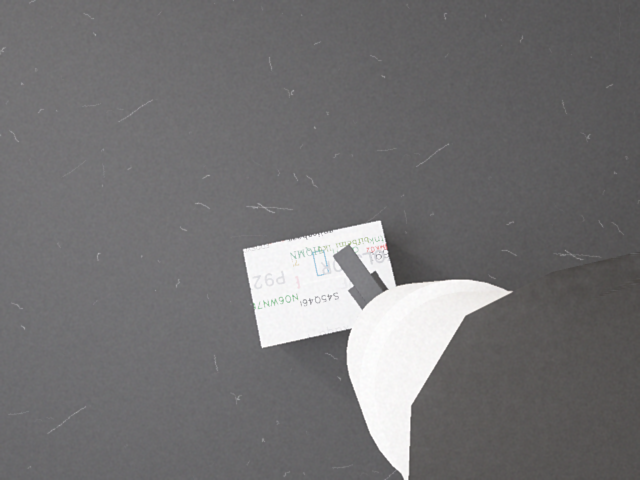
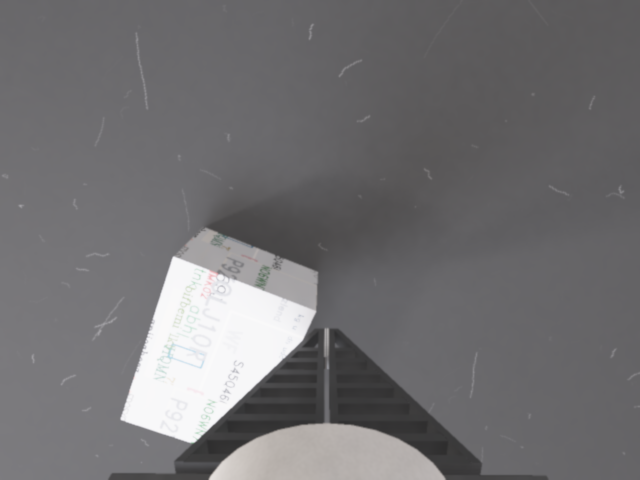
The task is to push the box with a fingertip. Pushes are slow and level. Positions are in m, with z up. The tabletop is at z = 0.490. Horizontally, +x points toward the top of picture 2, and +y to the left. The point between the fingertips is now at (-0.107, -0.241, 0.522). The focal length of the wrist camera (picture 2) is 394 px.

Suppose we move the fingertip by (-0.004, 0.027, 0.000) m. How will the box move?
It slides, and turns counterclockwise by about 15° (seen from above).

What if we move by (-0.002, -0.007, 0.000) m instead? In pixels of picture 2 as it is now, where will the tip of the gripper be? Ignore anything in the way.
(343, 338)
